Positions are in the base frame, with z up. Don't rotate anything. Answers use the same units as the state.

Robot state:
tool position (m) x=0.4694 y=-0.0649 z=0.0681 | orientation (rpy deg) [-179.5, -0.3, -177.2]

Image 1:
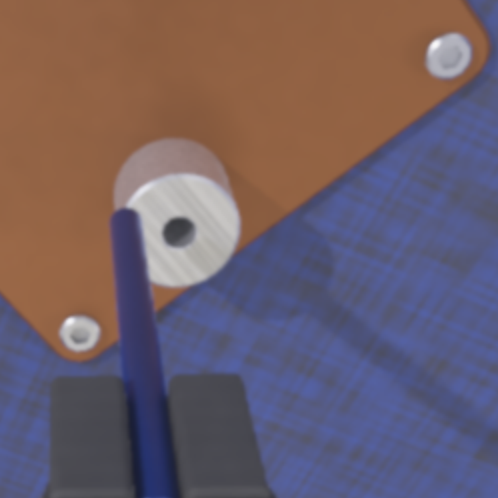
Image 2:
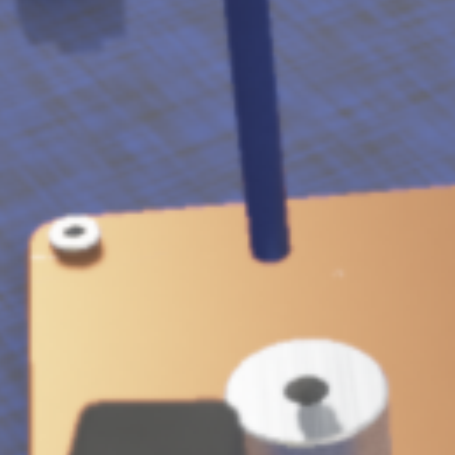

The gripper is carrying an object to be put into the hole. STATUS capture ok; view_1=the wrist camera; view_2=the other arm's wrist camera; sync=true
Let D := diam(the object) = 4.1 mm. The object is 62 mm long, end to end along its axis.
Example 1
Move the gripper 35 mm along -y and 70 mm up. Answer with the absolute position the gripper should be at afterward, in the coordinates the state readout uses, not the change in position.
x=0.4694 y=-0.0999 z=0.1381
